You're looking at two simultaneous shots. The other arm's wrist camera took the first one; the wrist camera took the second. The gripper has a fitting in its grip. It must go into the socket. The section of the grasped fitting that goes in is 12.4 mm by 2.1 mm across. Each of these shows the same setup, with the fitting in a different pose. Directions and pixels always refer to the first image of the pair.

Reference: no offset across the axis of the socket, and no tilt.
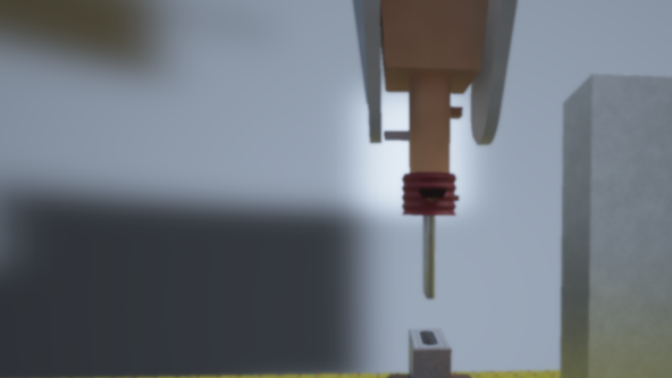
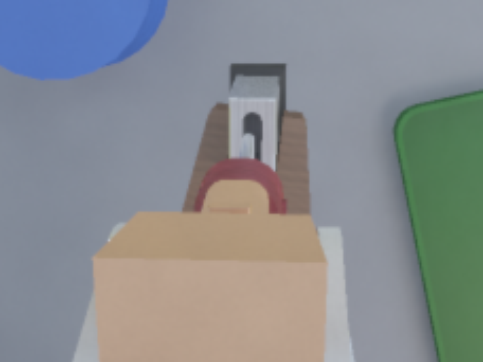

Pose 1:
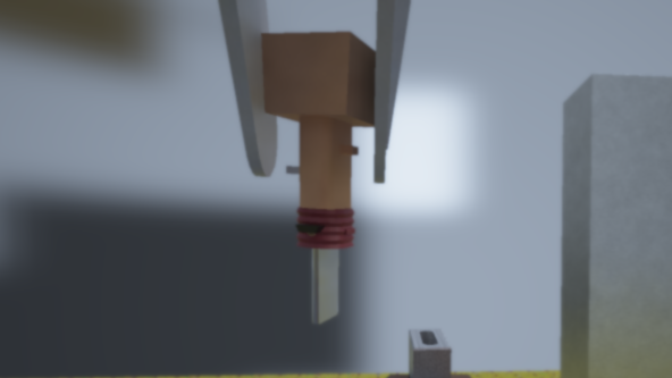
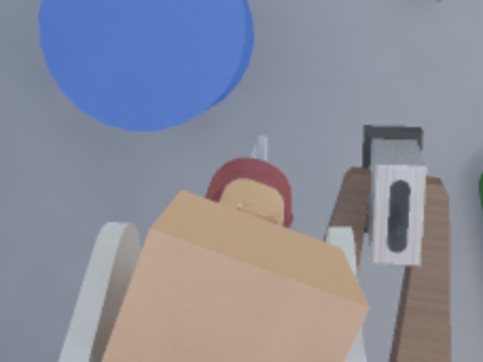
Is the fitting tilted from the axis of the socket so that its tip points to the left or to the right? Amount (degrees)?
Left, 3°

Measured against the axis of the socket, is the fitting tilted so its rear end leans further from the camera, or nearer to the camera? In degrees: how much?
Nearer, 3°

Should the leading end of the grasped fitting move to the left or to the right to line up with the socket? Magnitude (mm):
Right, 26.6 mm
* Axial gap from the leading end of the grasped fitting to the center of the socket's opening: 3.3 mm

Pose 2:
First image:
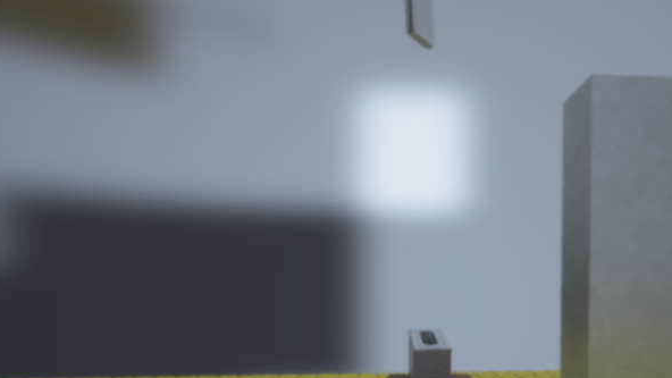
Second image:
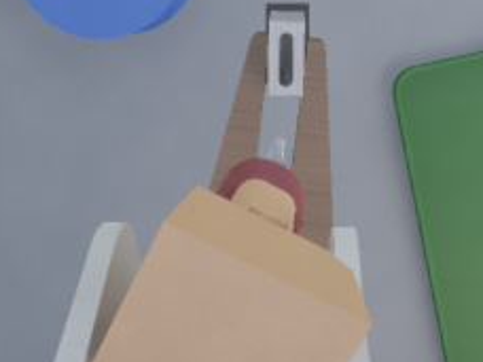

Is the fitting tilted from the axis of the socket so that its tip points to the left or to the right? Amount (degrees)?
Right, 3°

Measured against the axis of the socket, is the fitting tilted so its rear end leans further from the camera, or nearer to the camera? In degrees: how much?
0°

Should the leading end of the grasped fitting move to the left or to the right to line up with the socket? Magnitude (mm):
Right, 1.8 mm
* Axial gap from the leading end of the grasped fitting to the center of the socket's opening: 67.5 mm
